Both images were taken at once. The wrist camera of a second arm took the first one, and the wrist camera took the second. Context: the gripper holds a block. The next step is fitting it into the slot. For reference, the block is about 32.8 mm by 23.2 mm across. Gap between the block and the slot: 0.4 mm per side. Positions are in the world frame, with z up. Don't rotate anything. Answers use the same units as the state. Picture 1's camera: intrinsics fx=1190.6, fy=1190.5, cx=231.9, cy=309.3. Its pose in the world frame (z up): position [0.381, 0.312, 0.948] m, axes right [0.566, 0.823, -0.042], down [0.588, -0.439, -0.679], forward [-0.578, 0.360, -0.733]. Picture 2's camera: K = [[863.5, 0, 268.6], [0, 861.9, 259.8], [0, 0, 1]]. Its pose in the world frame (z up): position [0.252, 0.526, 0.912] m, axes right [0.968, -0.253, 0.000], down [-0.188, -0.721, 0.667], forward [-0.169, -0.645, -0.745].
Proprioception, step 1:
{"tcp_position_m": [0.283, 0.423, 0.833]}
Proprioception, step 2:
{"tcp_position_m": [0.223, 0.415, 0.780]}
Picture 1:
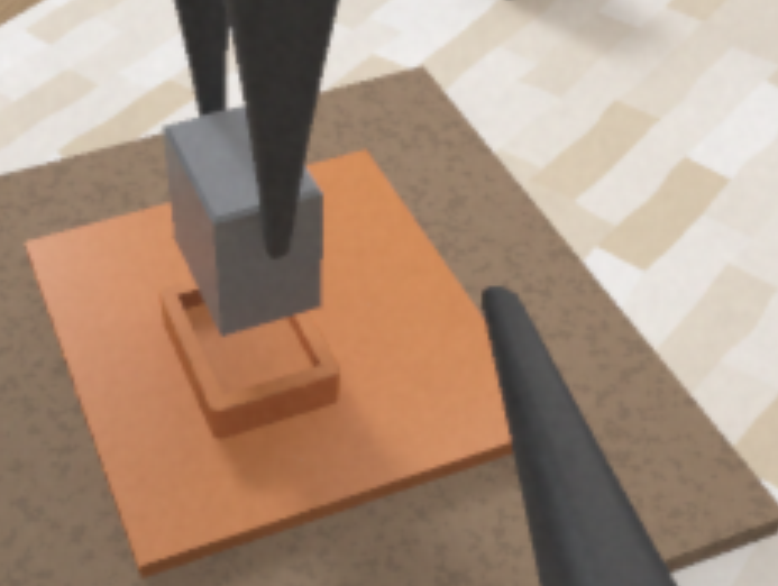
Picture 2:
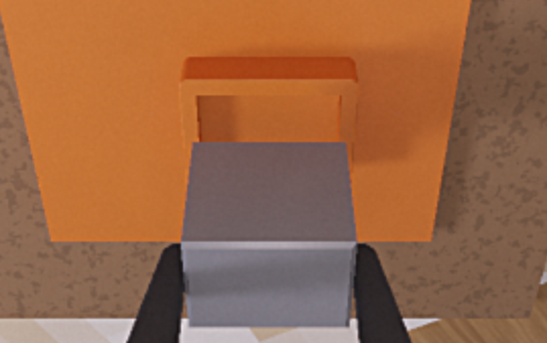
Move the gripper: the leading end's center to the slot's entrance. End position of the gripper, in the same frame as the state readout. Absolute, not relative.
[0.223, 0.415, 0.762]
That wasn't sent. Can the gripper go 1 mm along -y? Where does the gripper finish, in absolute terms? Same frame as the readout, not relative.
[0.223, 0.414, 0.780]
